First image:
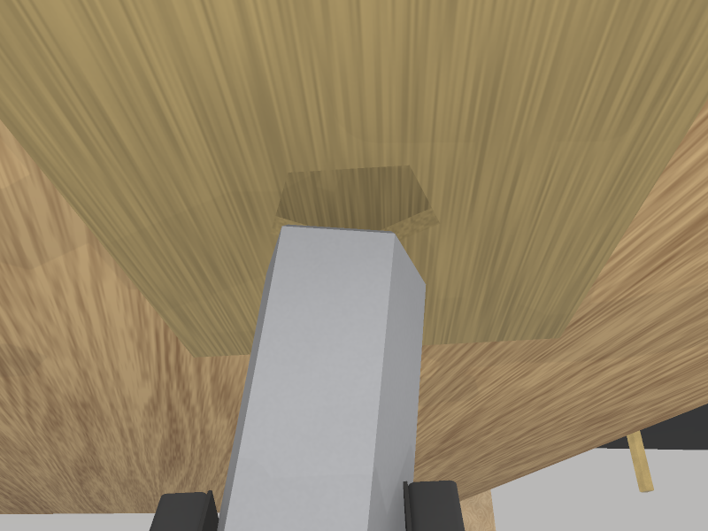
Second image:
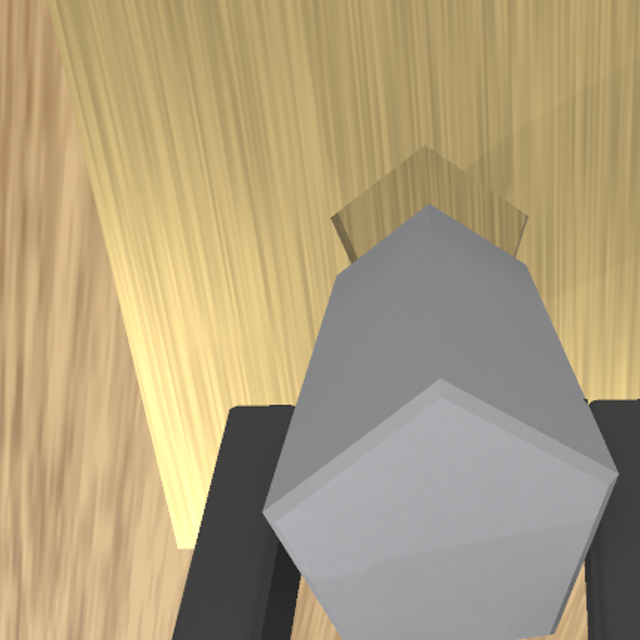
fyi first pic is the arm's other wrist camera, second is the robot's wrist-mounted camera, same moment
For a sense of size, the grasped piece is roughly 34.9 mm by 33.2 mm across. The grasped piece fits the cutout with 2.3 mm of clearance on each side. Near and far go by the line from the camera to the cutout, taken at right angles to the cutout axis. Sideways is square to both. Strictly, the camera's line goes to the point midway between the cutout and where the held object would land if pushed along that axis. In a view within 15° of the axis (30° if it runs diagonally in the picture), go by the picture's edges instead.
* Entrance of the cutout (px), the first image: [353, 213]
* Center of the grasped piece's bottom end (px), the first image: [344, 261]
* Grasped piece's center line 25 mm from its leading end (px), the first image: [328, 376]
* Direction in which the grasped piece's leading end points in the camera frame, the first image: [0.11, -0.88, 0.47]
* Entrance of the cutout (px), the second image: [431, 247]
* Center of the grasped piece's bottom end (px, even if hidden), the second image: [435, 296]
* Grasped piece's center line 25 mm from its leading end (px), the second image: [438, 353]
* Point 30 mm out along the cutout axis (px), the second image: [409, 300]
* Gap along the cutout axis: 15 mm
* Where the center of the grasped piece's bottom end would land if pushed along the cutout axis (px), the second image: [443, 270]
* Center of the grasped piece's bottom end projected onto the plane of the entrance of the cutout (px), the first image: [342, 202]

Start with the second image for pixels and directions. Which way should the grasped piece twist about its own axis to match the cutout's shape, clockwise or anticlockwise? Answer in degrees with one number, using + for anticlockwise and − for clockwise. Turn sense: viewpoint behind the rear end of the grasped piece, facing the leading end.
0.0

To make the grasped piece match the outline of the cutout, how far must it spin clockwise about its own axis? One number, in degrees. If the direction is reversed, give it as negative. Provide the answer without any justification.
0.0

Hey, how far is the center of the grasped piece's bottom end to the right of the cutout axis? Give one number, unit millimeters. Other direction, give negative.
4

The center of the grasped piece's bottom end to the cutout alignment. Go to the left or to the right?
Left

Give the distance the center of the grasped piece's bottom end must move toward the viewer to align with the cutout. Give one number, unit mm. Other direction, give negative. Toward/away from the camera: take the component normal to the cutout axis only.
4

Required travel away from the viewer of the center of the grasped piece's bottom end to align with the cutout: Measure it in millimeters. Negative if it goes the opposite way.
-4

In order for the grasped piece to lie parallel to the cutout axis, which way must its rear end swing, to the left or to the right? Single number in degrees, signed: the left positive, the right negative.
7.7

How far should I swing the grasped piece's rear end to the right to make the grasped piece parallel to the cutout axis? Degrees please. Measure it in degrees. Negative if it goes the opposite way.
-7.7
